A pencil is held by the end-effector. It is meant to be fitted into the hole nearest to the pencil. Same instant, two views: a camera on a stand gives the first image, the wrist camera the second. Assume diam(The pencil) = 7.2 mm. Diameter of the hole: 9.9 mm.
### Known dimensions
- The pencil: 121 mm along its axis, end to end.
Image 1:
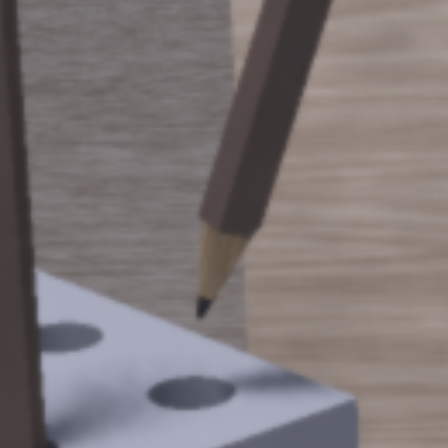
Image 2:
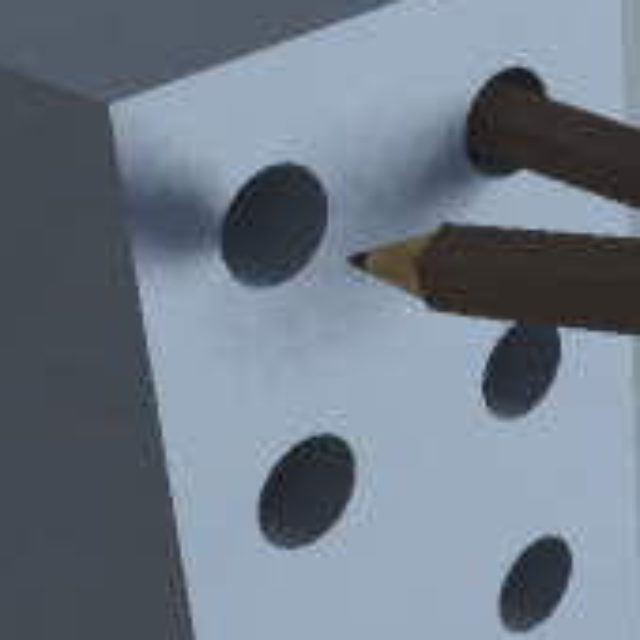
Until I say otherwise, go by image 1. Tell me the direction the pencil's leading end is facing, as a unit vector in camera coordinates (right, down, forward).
[-0.24, 0.88, 0.41]
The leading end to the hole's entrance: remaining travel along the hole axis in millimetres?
8.7 mm
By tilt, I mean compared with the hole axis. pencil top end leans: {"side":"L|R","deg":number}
{"side":"R","deg":18}
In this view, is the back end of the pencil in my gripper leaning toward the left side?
No
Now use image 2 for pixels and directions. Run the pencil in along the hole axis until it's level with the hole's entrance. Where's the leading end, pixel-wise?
(260, 225)
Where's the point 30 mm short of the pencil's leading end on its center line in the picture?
(623, 286)
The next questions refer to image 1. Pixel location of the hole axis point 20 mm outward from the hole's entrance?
(181, 222)
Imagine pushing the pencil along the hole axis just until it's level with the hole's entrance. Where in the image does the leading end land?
(203, 390)
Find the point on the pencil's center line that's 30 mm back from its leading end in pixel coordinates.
(273, 79)
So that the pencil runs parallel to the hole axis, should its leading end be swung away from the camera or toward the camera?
Toward
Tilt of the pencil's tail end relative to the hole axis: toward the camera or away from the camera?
Toward
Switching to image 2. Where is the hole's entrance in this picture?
(275, 225)
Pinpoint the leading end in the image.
(352, 259)
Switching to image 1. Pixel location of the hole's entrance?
(191, 392)
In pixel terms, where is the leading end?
(199, 317)
